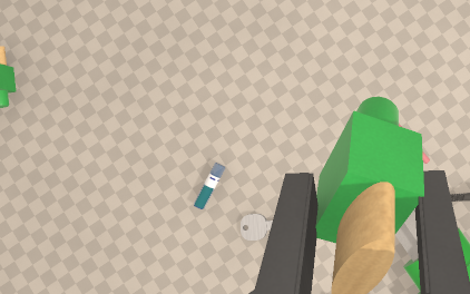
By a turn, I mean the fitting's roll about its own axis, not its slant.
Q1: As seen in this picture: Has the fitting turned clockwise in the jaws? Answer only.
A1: yes

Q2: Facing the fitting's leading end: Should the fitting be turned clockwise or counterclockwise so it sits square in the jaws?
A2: clockwise

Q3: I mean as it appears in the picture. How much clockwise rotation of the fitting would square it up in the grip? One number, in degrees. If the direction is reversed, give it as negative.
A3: -25

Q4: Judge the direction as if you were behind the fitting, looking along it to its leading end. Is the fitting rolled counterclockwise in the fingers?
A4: no
